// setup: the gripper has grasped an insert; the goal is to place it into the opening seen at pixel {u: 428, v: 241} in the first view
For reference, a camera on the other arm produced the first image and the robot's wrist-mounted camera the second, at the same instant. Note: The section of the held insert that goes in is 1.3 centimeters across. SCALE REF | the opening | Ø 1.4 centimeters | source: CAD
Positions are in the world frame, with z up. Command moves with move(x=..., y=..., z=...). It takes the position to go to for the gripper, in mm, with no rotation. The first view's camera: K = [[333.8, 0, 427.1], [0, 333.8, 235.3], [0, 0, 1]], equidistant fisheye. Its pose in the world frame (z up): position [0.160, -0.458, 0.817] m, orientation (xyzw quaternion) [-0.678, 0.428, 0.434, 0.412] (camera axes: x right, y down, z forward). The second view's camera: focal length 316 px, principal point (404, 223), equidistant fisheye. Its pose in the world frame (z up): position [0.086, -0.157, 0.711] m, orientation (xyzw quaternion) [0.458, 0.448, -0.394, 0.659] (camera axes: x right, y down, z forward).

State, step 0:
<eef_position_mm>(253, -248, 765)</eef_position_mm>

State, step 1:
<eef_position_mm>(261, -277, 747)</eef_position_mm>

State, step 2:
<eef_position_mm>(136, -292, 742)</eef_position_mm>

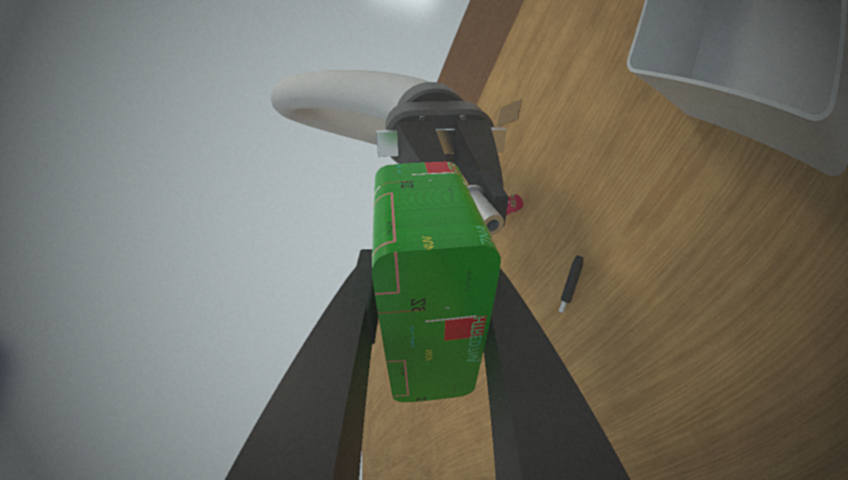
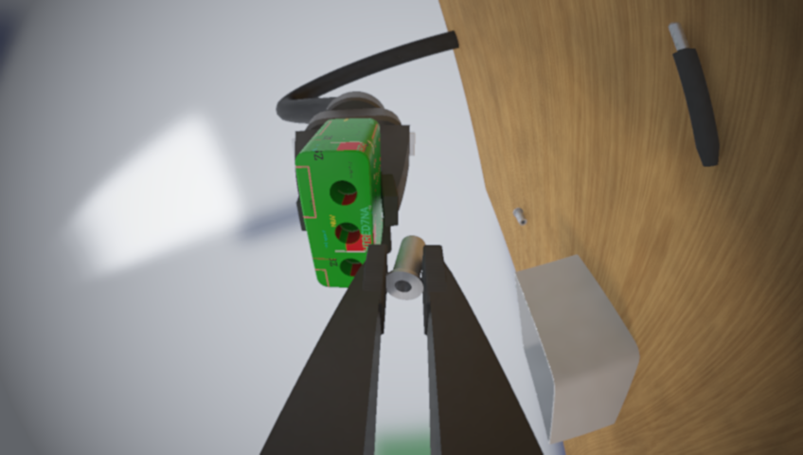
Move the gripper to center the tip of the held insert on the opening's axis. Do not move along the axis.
move(x=124, y=-288, z=774)
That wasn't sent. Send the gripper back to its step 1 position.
move(x=261, y=-277, z=747)
